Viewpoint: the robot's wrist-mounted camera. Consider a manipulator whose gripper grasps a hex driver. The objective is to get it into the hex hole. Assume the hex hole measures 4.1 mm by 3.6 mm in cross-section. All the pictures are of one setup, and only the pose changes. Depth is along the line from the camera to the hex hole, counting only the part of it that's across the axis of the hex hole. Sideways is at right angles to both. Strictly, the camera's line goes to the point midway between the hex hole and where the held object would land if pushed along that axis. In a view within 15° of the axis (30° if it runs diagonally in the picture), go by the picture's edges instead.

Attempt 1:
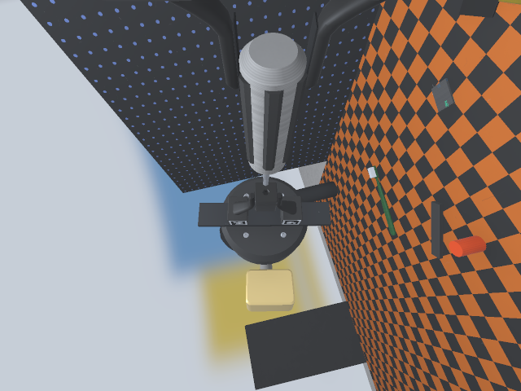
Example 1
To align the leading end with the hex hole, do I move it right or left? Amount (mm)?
Right, 0.5 mm
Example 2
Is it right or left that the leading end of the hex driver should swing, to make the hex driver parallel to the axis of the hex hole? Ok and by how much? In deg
0°
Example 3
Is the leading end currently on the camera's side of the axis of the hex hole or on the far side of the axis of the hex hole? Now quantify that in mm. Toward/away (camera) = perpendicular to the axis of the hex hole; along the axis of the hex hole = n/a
Far side, 1.9 mm
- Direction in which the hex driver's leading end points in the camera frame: [0.00, 0.34, 0.94]

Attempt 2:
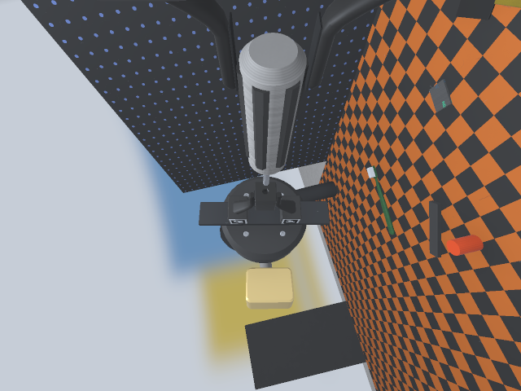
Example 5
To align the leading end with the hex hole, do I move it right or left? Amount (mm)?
0.0 mm
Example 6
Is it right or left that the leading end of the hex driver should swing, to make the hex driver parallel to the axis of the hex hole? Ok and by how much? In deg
0°
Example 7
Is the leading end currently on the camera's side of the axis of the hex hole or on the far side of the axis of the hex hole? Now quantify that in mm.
Far side, 0.1 mm
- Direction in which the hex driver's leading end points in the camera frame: [0.00, 0.34, 0.94]

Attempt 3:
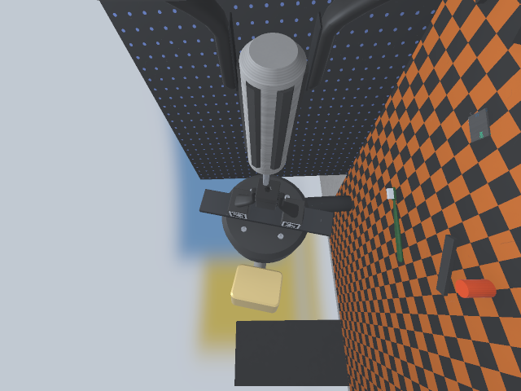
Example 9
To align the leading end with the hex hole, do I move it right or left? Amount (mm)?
Right, 1.8 mm
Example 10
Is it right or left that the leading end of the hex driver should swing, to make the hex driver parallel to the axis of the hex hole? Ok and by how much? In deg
0°
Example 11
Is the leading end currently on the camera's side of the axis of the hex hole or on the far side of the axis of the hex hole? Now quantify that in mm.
Far side, 0.5 mm
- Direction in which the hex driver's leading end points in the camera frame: [0.00, 0.34, 0.94]

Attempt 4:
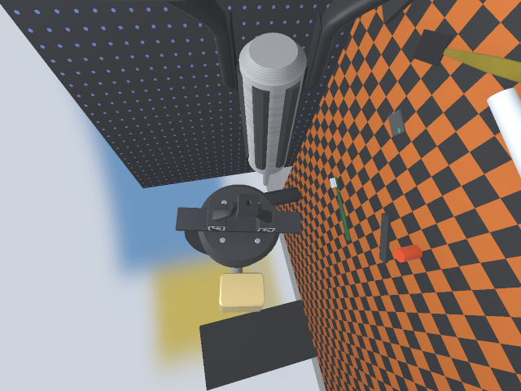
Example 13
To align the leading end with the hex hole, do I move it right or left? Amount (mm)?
Left, 5.3 mm
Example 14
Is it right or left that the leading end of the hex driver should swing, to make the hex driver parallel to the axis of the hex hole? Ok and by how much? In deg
Left, 9°
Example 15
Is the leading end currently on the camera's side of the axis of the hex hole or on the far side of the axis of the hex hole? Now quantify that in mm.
Far side, 7.2 mm
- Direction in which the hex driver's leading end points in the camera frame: [0.00, 0.34, 0.94]

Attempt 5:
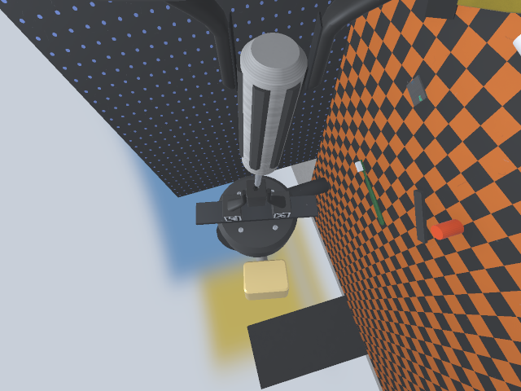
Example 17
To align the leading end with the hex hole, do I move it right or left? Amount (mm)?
Left, 1.1 mm
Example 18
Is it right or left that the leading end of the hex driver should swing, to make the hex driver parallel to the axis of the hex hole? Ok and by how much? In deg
Right, 4°
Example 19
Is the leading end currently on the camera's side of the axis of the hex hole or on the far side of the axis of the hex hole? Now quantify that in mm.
Camera's side, 8.1 mm
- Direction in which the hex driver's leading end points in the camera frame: [-0.06, 0.35, 0.93]

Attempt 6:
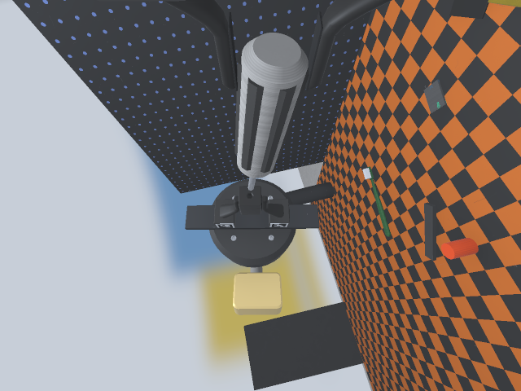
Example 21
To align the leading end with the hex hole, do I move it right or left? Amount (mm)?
Left, 1.0 mm
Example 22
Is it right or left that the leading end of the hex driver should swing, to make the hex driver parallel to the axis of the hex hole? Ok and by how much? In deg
Right, 7°
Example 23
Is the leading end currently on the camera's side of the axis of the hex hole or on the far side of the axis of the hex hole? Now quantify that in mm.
Far side, 1.0 mm
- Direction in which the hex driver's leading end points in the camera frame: [-0.11, 0.38, 0.92]

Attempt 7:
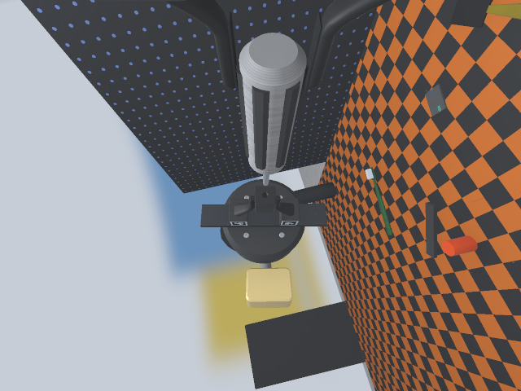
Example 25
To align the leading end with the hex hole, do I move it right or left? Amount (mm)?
0.0 mm
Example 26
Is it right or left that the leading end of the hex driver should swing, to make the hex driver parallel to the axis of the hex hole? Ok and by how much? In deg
0°
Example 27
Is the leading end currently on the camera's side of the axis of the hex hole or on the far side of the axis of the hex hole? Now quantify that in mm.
0.0 mm
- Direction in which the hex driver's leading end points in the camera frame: [0.00, 0.34, 0.94]
